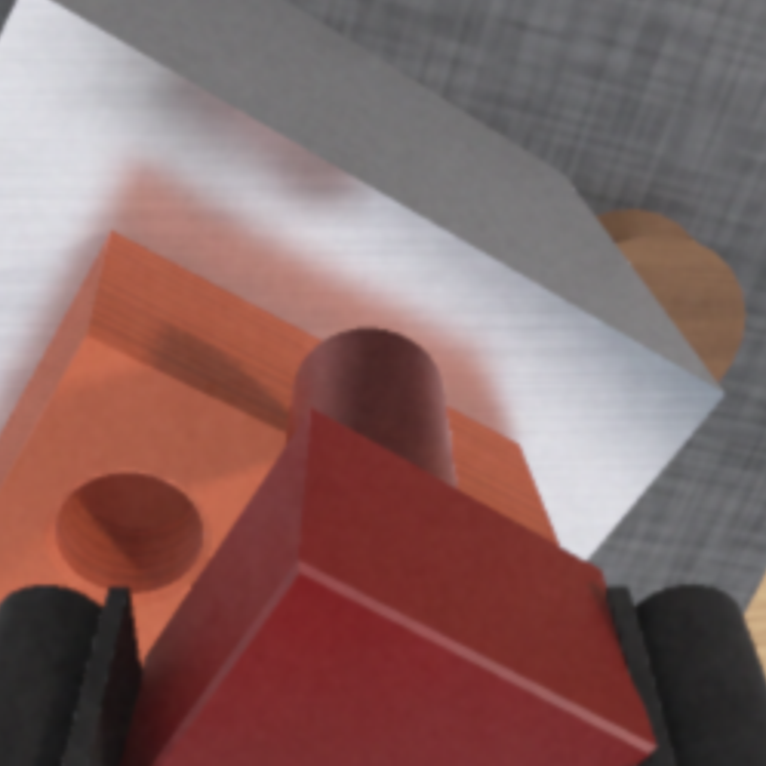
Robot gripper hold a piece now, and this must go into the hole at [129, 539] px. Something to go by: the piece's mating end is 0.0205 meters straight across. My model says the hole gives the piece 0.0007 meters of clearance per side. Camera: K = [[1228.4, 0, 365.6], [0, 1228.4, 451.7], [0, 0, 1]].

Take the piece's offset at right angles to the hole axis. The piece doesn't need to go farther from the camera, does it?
Yes, it does.

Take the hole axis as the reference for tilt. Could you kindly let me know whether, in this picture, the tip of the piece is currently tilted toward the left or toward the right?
The tip is tilted toward the right.

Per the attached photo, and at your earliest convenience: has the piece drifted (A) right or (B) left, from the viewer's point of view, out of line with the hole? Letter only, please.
A

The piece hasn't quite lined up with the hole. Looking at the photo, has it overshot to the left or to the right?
It has overshot to the right.

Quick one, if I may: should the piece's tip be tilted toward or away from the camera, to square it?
Toward
